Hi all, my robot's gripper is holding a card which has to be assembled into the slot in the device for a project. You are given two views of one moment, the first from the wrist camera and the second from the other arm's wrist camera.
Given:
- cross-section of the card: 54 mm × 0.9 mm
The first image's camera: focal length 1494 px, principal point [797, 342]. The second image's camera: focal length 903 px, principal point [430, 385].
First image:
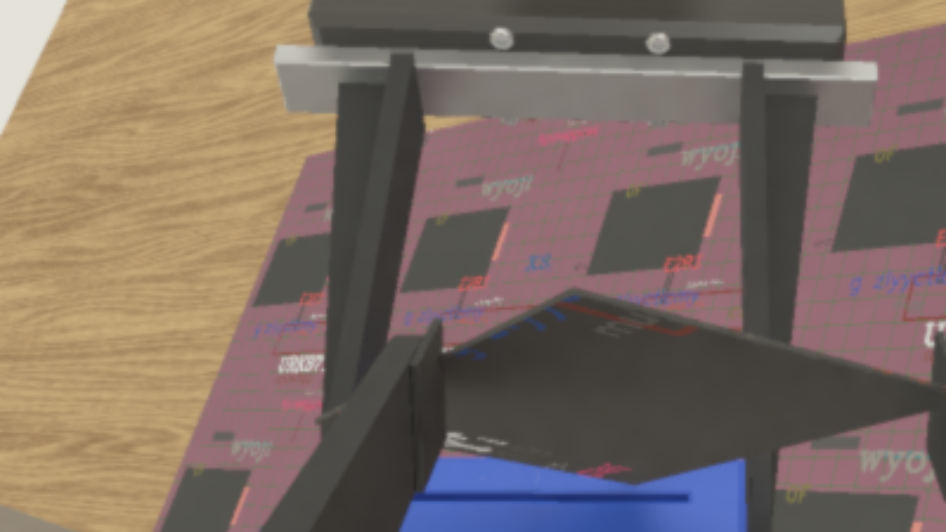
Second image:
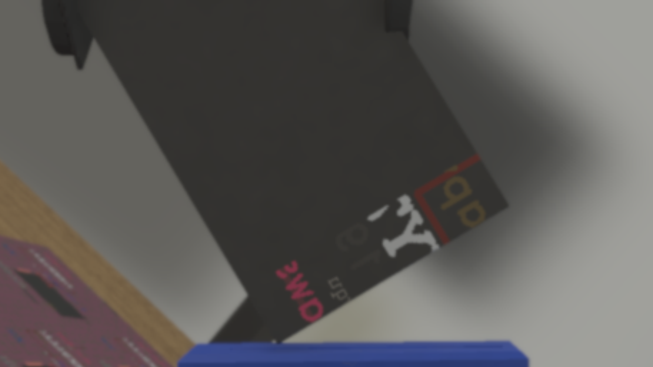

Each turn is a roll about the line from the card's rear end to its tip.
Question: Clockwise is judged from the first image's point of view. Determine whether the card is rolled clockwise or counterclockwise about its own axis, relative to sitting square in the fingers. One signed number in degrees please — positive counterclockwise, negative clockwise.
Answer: -5

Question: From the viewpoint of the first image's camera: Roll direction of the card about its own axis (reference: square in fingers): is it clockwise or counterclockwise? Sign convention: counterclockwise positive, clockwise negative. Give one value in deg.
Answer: -5
